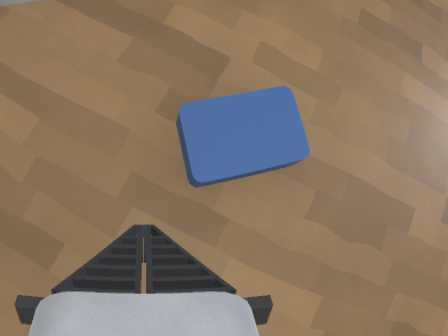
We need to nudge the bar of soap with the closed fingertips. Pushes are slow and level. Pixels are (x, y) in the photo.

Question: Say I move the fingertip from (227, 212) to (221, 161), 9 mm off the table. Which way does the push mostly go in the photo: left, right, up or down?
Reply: up

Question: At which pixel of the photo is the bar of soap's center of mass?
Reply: (242, 136)

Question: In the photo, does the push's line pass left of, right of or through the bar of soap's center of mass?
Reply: Left of it

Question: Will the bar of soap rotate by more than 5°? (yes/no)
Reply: yes
